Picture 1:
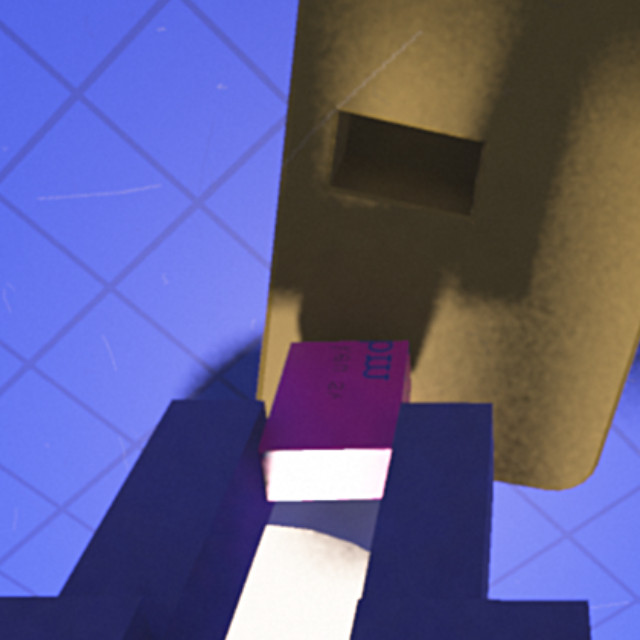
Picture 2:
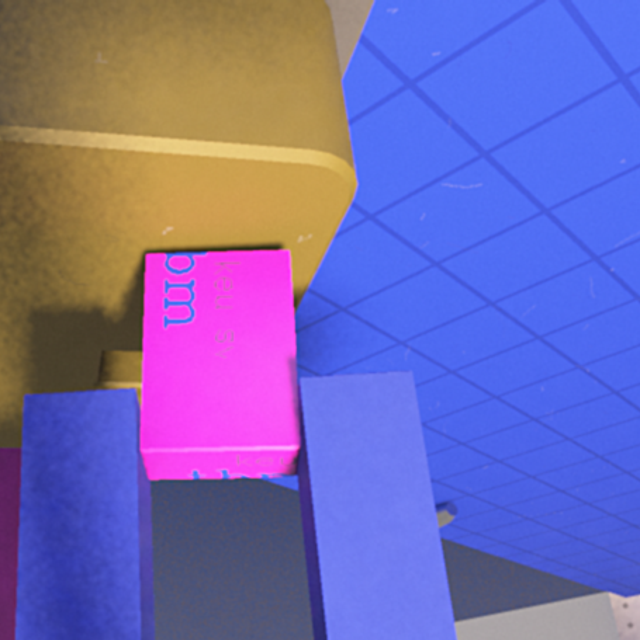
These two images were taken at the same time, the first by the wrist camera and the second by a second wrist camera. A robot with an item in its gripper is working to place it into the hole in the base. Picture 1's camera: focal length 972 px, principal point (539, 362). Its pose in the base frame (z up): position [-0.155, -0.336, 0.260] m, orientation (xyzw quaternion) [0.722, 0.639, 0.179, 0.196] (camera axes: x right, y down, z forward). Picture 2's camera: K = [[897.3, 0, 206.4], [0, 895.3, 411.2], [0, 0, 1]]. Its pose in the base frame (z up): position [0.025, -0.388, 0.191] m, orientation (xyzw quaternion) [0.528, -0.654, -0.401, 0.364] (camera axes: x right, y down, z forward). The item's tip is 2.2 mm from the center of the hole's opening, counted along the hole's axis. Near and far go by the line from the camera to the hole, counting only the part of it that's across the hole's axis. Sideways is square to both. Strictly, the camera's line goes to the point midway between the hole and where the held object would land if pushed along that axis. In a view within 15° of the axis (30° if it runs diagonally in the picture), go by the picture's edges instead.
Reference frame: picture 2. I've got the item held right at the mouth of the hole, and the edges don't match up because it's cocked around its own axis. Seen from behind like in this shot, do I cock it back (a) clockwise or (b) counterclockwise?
a

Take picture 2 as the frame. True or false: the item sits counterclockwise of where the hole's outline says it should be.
True.

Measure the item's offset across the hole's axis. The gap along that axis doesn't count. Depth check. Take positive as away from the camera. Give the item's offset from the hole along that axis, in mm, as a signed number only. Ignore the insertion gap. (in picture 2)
-33.5

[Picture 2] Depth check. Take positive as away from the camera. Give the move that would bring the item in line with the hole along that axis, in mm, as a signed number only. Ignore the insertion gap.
+33.5

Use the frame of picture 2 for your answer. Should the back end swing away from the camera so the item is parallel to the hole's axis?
Yes

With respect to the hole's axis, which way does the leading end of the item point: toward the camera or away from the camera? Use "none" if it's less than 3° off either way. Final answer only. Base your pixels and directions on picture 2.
none

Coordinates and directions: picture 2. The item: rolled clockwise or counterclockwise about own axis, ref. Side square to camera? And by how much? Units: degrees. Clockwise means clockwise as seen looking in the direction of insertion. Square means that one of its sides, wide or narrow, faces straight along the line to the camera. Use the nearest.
1.2° counterclockwise

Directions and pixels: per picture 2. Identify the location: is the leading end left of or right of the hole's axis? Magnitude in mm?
9.2 mm right

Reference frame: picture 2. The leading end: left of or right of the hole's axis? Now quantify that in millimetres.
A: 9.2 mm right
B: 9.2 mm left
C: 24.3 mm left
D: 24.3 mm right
A

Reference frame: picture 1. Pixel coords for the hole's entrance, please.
(406, 166)

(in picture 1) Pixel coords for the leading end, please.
(352, 363)

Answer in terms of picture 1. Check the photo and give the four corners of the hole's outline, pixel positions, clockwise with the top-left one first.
(338, 110), (486, 144), (470, 217), (328, 187)

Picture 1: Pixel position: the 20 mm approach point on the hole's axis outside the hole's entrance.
(389, 217)

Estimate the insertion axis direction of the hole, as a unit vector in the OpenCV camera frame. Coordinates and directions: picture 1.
[-0.01, -0.51, 0.86]

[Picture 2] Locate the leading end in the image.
(218, 270)

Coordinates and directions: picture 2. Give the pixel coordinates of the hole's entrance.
(163, 371)

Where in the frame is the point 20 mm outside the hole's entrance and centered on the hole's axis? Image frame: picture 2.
(167, 481)

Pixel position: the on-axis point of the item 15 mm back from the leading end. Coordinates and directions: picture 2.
(220, 366)

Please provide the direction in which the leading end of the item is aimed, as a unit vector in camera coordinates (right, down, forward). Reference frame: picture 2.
[0.00, -0.90, 0.44]

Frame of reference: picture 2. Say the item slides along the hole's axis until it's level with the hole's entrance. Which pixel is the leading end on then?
(217, 256)

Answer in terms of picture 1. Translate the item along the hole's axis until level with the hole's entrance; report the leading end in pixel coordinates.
(354, 357)
